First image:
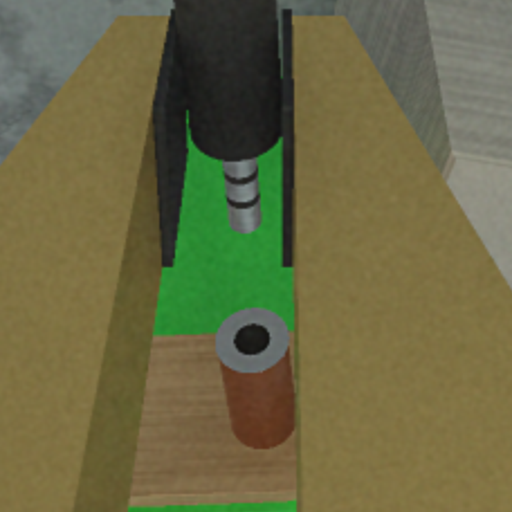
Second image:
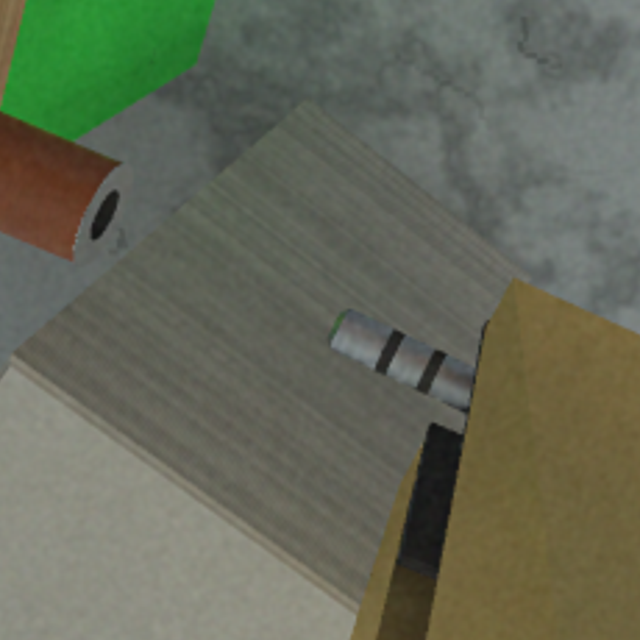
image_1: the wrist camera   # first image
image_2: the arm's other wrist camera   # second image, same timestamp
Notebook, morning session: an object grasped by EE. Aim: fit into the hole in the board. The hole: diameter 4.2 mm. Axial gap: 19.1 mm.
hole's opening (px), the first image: (252, 339)
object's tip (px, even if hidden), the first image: (245, 223)
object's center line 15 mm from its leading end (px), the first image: (236, 119)
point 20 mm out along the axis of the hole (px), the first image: (233, 218)
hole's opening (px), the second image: (104, 214)
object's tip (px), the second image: (334, 325)
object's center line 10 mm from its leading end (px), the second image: (452, 382)
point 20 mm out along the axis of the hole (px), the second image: (349, 318)
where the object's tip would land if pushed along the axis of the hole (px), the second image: (101, 227)
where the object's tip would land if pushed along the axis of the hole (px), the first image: (261, 338)
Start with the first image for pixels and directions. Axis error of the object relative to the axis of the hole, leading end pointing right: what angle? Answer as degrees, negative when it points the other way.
-2
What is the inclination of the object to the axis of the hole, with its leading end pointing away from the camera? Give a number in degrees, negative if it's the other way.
2
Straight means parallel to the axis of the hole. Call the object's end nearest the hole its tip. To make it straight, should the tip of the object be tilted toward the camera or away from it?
The tip should be tilted 2° toward the camera.
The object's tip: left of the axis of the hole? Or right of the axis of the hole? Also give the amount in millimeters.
1.1 mm right
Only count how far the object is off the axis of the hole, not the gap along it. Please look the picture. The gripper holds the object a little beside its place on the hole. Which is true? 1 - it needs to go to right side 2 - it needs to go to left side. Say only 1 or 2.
2
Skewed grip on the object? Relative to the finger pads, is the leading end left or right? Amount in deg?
2° right
